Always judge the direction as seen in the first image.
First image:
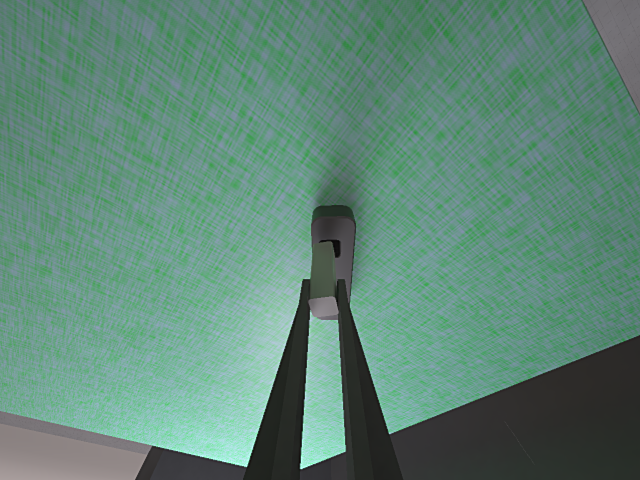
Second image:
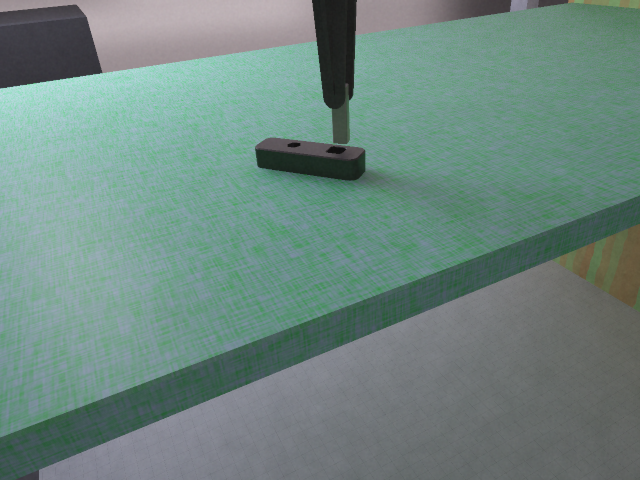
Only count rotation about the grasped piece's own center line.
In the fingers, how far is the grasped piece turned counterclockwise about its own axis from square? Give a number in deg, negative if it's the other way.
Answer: 10
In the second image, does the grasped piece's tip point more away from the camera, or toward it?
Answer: Away
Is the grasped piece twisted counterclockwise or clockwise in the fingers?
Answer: Counterclockwise
